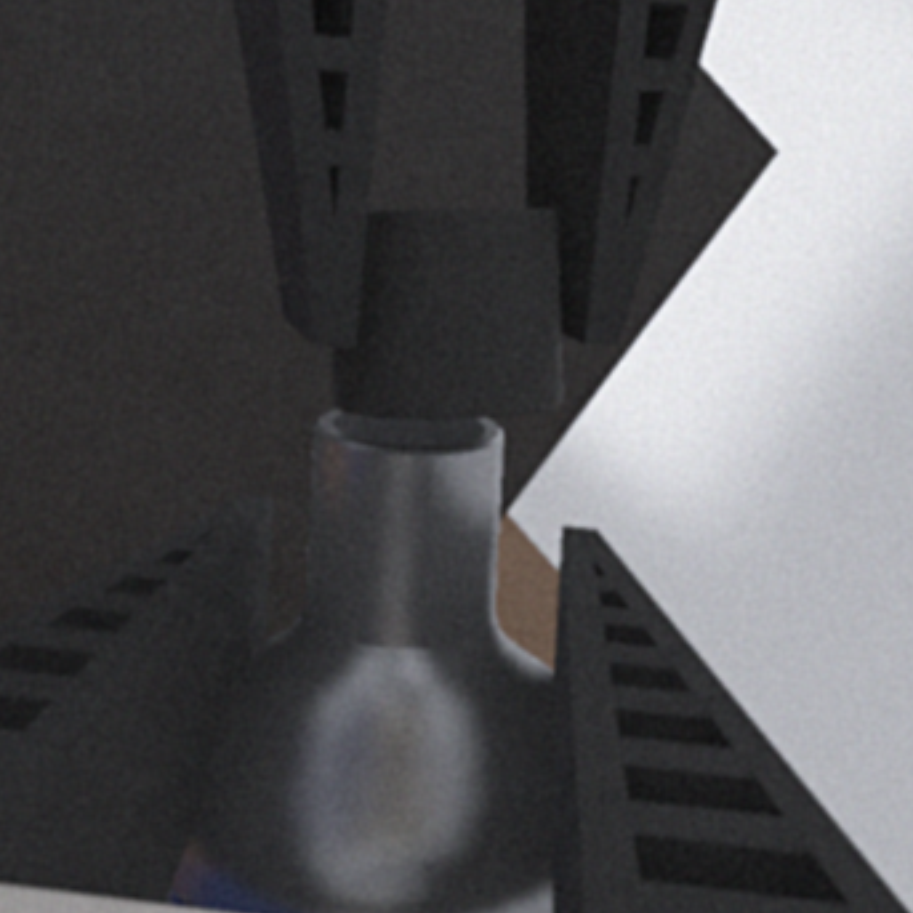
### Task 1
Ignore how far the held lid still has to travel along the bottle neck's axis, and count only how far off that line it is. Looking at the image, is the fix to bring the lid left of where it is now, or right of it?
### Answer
The fix is to bring it left.

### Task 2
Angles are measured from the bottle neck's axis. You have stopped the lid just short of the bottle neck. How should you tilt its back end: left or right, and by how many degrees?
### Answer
Right, 3.9°

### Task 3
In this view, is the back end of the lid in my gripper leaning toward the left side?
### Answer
Yes

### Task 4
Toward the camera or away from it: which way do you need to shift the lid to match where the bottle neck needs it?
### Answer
Away

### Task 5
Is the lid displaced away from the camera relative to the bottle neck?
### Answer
No

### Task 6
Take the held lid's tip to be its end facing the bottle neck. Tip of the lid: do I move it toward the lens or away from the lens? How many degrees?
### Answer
Away from the lens, 5.7°

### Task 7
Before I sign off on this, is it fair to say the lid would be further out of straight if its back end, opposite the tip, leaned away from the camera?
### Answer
Yes

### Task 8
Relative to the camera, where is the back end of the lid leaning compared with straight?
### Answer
Away from the camera
